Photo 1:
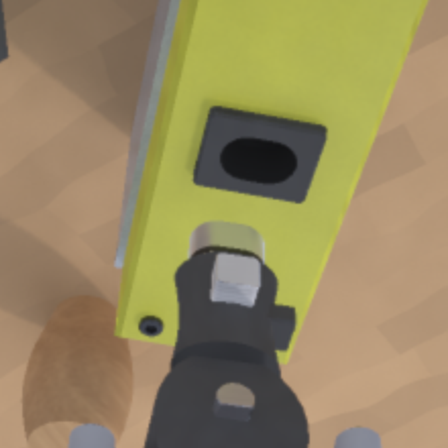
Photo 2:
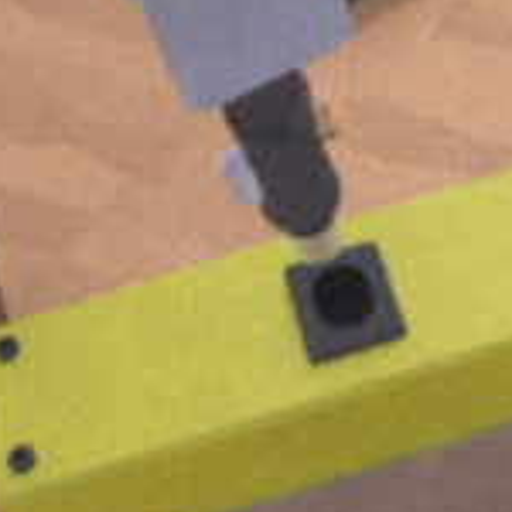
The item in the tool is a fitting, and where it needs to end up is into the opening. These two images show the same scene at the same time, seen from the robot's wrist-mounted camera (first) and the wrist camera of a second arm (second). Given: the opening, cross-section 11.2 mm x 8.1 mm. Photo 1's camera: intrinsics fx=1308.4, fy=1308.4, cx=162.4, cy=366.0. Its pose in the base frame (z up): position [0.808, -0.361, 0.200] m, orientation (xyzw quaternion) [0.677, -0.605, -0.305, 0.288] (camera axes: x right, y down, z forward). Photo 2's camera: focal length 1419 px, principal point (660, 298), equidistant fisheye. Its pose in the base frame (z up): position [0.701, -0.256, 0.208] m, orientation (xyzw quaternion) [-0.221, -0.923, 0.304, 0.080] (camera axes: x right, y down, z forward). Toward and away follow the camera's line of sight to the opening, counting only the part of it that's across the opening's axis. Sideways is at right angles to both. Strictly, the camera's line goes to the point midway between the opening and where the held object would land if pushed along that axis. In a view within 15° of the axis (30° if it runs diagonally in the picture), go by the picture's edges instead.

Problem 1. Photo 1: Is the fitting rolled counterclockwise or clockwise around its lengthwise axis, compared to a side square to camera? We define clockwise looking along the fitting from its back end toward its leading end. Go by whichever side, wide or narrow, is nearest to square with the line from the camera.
Clockwise

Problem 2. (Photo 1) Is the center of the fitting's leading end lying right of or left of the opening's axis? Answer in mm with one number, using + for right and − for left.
-4

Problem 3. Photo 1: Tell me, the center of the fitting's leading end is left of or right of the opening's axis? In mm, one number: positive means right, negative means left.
-4

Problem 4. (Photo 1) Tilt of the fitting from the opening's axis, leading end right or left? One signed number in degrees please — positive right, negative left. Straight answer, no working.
-1

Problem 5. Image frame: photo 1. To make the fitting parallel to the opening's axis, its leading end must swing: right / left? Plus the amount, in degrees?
1° right

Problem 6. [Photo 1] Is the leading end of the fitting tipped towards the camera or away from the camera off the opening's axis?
Away

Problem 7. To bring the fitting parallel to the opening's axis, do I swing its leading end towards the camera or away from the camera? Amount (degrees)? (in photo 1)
3° towards

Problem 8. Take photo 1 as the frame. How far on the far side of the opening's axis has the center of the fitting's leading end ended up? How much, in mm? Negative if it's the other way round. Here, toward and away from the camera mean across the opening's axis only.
-2

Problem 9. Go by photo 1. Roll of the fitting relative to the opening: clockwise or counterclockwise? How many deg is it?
1° counterclockwise

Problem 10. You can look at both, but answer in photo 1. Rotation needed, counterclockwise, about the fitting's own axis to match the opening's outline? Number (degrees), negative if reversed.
-1
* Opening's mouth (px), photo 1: (258, 161)
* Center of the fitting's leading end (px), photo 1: (226, 241)
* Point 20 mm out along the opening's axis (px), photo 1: (256, 259)
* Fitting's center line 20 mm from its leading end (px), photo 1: (225, 349)
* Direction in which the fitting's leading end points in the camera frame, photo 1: [0.04, -0.72, 0.69]
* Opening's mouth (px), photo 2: (342, 296)
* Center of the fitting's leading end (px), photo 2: (314, 233)
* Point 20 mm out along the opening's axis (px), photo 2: (316, 200)
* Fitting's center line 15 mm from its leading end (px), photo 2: (284, 152)
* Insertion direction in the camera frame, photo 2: [-0.01, 0.60, 0.80]
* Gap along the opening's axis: 19 mm
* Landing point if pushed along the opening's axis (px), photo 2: (340, 323)
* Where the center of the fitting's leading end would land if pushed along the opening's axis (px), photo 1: (231, 148)

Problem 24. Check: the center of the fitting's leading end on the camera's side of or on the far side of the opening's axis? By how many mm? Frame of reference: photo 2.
4 mm to the camera's side
